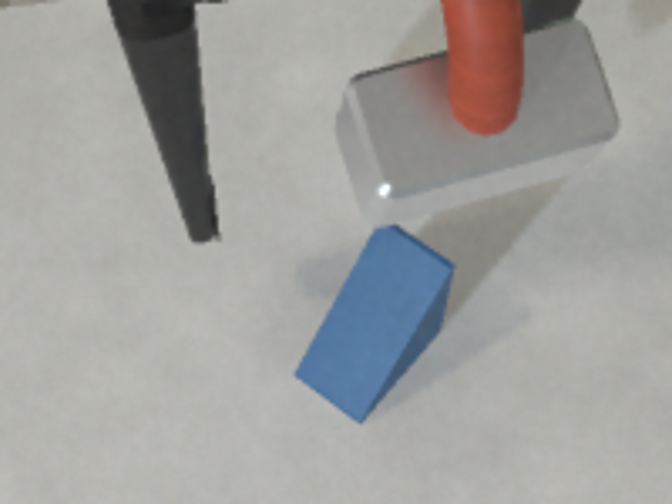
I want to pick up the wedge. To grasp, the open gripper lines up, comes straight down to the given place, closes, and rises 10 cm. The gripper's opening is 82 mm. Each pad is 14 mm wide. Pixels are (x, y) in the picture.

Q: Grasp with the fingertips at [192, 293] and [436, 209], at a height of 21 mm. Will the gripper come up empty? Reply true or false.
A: true
